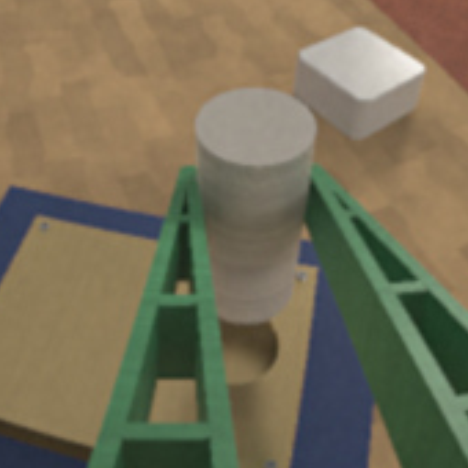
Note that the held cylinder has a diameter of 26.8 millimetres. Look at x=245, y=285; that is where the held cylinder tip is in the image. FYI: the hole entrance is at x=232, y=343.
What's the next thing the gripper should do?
Swing the held cylinder's upper end 2° to the right, pivoting on its lower end. Move the held cylinder 2.1 mm away from the viewer. Then slide it straight in.
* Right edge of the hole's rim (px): x=279, y=349
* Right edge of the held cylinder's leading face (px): x=292, y=289
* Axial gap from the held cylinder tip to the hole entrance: 37.3 mm
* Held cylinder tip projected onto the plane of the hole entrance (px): x=235, y=349
